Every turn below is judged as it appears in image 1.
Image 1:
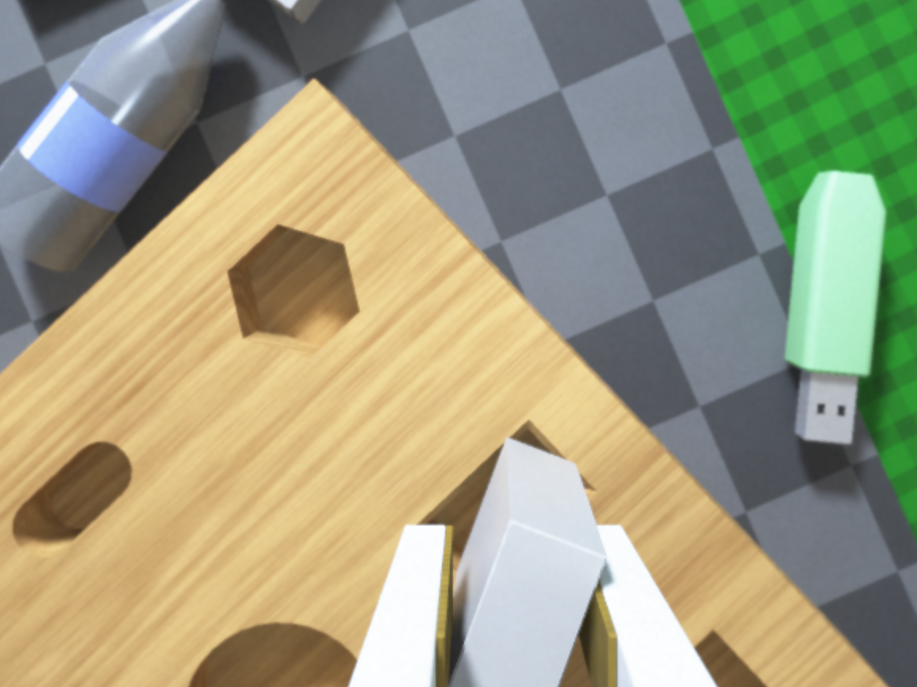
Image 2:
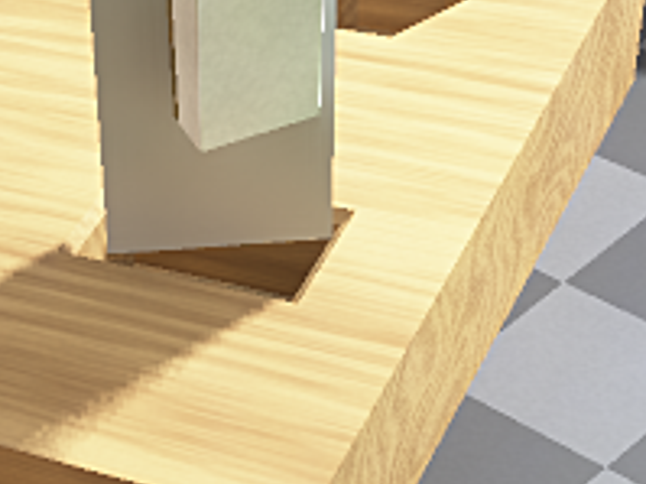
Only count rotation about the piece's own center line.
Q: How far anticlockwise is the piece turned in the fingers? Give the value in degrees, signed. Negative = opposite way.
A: -21
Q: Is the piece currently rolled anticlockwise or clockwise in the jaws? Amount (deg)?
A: 21° clockwise
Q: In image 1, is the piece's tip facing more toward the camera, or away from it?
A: away
